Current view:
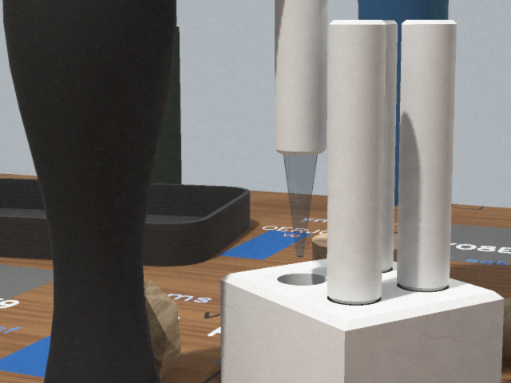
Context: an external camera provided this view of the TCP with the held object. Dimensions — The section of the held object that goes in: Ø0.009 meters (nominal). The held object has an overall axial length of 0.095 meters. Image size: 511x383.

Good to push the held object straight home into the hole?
Yes. It's lined up and straight, so push it straight in.
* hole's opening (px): (302, 279)
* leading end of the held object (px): (300, 256)
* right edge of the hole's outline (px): (327, 279)
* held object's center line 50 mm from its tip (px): (300, 65)
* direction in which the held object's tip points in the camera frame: [0.00, 0.99, 0.16]
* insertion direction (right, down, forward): [0.00, 0.99, 0.16]
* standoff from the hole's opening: 0.64 cm
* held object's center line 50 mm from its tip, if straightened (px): (300, 65)
